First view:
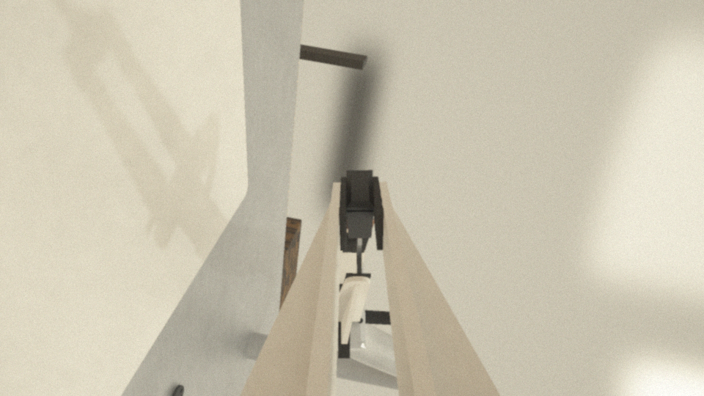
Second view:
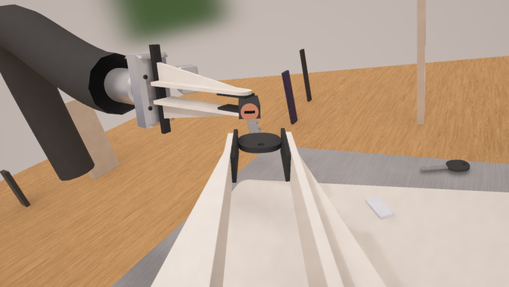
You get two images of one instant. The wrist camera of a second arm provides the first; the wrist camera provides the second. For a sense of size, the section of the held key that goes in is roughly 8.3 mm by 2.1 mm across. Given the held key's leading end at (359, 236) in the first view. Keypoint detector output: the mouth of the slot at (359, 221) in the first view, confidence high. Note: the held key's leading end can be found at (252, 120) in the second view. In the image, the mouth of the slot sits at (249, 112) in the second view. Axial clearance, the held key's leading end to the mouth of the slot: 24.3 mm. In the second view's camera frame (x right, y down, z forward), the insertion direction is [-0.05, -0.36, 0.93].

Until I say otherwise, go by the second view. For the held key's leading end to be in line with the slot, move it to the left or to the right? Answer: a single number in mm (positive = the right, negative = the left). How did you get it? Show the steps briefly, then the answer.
Tip at (252, 120), slot at (249, 112)
Gap along the axis ≈ 24.3 mm
Pushed straight in, it lands at (251, 111)
Its miss has a component of 1.6 px to the right
Scale that way ≈ 1.25 px/mm
Offset = 1.6 / 1.25 = 1.3 mm
Final answer: -1.3
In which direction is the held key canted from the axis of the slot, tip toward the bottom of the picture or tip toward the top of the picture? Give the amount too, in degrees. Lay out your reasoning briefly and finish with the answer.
Tip at (252, 120)
50 mm back along its center line: (260, 146)
If it were straight, that would be at (256, 145)
The difference has a component of 0.3 px toward the bottom of the picture
At about 1.66 px/mm, that's 0.3 / 1.66 = 0.2 mm
Its rear end leans asin(0.2 / 50) = 0° that way
Final answer: 0 deg
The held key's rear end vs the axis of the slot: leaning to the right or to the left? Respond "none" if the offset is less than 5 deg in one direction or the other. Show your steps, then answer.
Tip at (252, 120)
50 mm back along its center line: (260, 146)
If it were straight, that would be at (256, 145)
The difference has a component of 4.6 px to the right
At about 1.77 px/mm, that's 4.6 / 1.77 = 2.6 mm
Its rear end leans asin(2.6 / 50) = 3° that way, so its tip points to the left
Final answer: none
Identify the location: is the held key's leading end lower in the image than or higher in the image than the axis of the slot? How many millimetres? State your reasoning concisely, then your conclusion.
Tip at (252, 120), slot at (249, 112)
Gap along the axis ≈ 24.3 mm
Pushed straight in, it lands at (251, 111)
Its miss has a component of 0.4 px toward the top of the picture
Scale that way ≈ 1.22 px/mm
Offset = 0.4 / 1.22 = 0.3 mm
Final answer: higher, 0.3 mm
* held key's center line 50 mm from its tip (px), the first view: (358, 258)
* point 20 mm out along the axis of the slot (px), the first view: (359, 235)
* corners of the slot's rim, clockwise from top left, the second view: (244, 110), (254, 110), (254, 113), (244, 113)
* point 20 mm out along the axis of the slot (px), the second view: (250, 119)
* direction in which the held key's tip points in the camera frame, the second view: [-0.10, -0.36, 0.93]
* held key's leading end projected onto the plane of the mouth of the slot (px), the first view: (360, 219)
